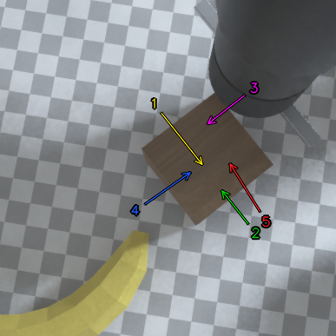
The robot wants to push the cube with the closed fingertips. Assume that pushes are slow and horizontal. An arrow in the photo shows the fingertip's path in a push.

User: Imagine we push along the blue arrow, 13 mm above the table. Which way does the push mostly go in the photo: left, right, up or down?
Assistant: right

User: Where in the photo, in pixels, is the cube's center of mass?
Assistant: (204, 162)

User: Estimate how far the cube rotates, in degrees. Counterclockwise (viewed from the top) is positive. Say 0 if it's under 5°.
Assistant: 0
